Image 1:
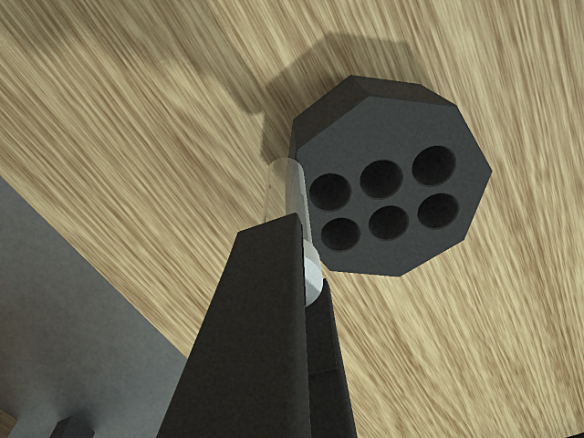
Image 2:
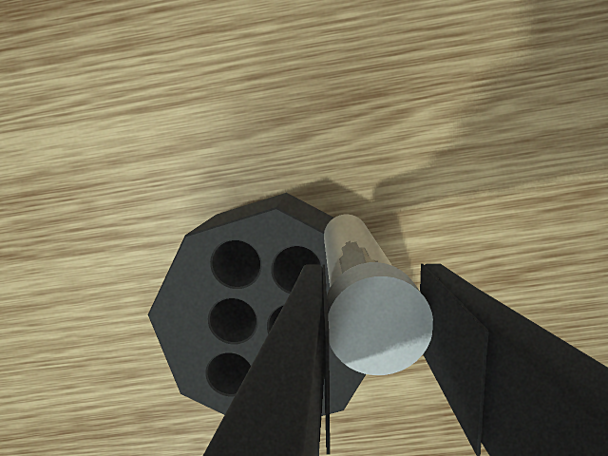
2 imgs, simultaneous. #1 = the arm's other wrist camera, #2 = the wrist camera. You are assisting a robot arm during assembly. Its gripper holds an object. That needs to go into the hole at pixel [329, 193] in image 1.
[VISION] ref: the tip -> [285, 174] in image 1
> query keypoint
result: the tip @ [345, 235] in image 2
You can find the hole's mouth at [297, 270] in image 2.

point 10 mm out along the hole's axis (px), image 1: [331, 200]
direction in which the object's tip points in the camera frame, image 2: [0.02, -0.20, 0.98]
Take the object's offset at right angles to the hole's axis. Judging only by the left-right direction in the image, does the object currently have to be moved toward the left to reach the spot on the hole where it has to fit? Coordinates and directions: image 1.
No
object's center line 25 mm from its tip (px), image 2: [350, 248]
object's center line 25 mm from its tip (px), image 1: [285, 192]
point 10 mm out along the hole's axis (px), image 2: [296, 276]
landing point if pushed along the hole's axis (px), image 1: [285, 169]
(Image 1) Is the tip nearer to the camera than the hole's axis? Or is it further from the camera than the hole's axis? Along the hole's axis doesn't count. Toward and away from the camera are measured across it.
nearer
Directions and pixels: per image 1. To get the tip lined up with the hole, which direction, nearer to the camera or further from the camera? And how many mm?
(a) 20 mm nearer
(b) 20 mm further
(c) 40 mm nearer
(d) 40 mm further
b
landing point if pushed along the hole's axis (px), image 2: [344, 232]
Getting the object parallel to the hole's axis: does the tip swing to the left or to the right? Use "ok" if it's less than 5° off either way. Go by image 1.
ok
